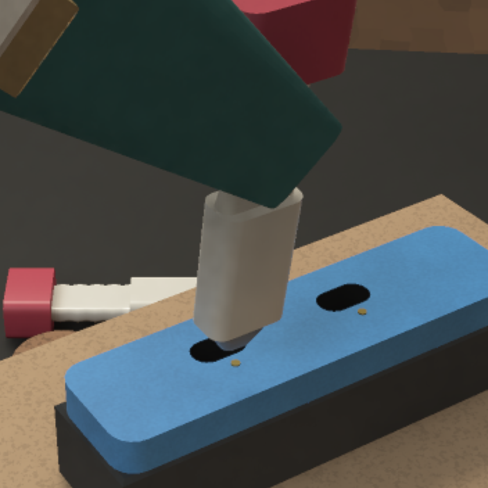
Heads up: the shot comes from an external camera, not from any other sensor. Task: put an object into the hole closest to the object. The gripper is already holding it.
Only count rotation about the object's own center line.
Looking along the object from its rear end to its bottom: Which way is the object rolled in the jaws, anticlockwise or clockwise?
anticlockwise
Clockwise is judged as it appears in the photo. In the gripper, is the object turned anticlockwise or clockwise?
anticlockwise
